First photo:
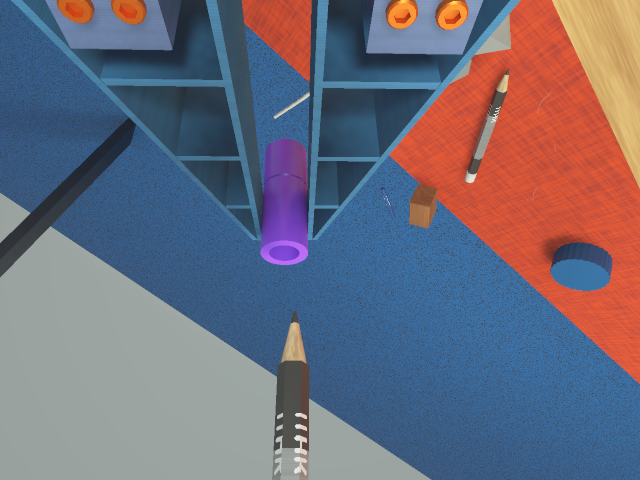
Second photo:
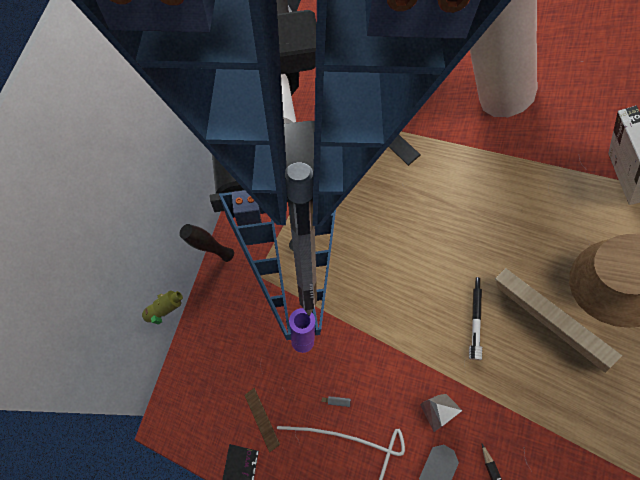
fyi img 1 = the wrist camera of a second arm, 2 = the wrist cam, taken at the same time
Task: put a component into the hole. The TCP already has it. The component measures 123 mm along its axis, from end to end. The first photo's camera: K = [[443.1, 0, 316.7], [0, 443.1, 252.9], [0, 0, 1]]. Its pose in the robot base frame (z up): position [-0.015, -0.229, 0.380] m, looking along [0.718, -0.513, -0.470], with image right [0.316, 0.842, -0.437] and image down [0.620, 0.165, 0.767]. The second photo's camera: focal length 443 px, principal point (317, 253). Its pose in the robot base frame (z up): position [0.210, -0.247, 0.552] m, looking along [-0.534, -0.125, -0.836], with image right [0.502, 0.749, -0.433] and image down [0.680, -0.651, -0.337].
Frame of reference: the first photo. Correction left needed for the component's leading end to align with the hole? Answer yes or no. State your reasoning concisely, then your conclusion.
Leading end at (295, 311), hole at (284, 253)
Gap along the axis ≈ 19.4 mm
Pushed straight in, it lands at (295, 259)
Its miss has a component of 10.8 px right
Scale that way ≈ 2.95 px/mm
Offset = 10.8 / 2.95 = 3.7 mm
So: Yes

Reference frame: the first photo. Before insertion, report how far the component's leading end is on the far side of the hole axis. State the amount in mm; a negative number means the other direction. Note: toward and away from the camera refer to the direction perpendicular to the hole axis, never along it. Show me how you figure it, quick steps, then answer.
The first photo: leading end at (295, 311), hole at (284, 253)
The second photo: leading end at (309, 315), hole at (302, 320)
Let g be the gap along the axis, d the offset away from the first photo's camera, and s the offset to the right in the first photo
s ≈ 3.7 mm
In the first photo it looks 18.8 mm out along the axis: 0.86 g + 0.51 d - 0.01 s = 18.8
In the second photo it looks 2.8 mm out along the axis: 0.32 g - 0.94 d + 0.1 s = 2.8
Solving: g = 19.5 mm, d = 4.1 mm
So: +4.1

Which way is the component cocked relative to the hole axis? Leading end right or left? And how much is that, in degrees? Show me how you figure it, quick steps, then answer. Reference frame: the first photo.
Leading end at (295, 311)
30 mm back along its center line: (292, 407)
If it were straight, that would be at (295, 408)
The difference has a component of 2.7 px left
At about 3.51 px/mm, that's 2.7 / 3.51 = 0.8 mm
Its tail end leans asin(0.8 / 30) = 2° that way, so its leading end points right
So: Right, 2°

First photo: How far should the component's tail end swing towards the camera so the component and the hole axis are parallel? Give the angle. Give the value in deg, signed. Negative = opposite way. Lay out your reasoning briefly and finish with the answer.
If it were straight, the component would be seen about 67° from end-on
It's seen about 63° from end-on
Its tail end leans 67 - 63 = 4° closer to the camera, so its leading end points farther from the camera
So: -4
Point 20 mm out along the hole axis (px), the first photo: (283, 308)
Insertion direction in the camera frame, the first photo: [-0.03, -0.86, 0.51]
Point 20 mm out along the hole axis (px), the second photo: (301, 309)
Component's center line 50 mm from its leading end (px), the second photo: (306, 274)
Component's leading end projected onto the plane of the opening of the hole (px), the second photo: (309, 326)

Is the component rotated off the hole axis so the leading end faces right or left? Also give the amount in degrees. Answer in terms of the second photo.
Right, 2°

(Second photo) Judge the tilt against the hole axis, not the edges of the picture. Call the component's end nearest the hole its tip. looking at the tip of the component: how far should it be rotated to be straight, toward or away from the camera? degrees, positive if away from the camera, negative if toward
+3°
